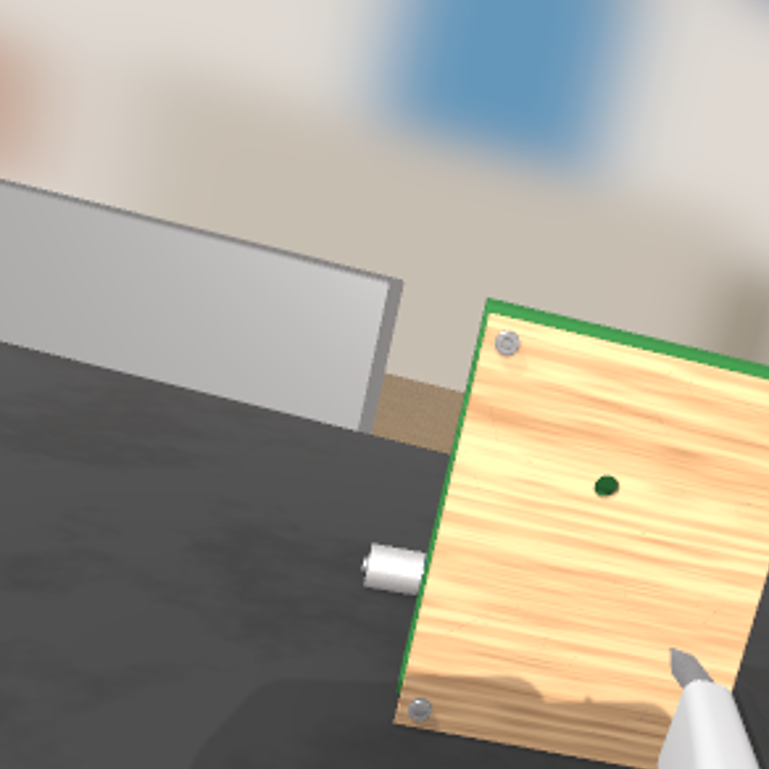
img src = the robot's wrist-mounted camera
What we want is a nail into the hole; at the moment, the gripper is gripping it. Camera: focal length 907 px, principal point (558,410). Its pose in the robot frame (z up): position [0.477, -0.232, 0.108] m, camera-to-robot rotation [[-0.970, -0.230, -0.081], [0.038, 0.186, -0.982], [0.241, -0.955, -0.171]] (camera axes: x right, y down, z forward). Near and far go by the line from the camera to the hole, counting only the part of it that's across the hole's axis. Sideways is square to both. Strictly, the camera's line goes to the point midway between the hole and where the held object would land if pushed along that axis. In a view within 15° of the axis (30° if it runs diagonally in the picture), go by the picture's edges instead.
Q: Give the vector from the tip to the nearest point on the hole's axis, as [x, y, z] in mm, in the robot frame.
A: [-2.0, -0.1, -0.5]
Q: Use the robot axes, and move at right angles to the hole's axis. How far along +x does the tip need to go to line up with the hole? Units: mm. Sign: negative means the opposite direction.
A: -2.0
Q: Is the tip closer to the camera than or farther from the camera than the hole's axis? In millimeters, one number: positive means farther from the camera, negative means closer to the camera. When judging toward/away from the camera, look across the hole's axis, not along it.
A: -1.6
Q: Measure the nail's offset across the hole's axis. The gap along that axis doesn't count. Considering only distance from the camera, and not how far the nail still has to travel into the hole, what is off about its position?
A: It is too close to the camera
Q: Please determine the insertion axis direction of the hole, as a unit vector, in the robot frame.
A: [0.04, -1.00, 0.00]
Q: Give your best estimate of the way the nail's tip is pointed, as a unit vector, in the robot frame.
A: [0.14, -0.99, -0.06]
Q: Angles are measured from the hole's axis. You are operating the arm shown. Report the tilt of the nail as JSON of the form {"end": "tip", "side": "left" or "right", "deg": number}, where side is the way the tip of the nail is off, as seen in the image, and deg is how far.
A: {"end": "tip", "side": "left", "deg": 7}
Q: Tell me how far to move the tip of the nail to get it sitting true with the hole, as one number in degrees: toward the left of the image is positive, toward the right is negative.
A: -7°
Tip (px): (671,649)
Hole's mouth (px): (606,487)
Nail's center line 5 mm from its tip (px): (682,664)
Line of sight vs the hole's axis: 18 deg
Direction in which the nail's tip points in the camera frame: [-0.19, -0.16, 0.97]
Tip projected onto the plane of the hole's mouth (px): (599,483)
